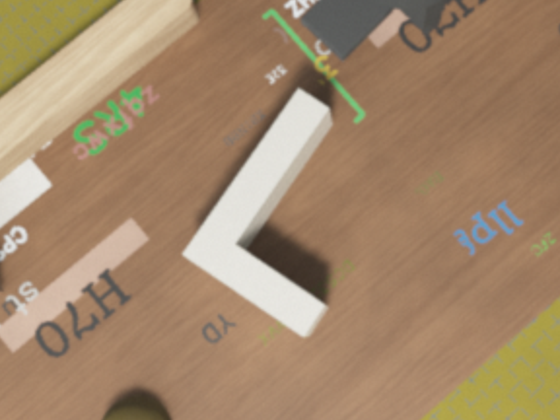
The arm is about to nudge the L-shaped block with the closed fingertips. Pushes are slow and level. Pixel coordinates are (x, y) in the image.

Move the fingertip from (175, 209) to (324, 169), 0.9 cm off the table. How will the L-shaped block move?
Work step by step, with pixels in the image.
In the image, it goes mostly right.
The center of mass is at (265, 222).
The push's line passes above the center of mass.
Pushing right, above the center of mass, turns it clockwise.
Answer: It slides, and turns clockwise by about 30° (seen from above).
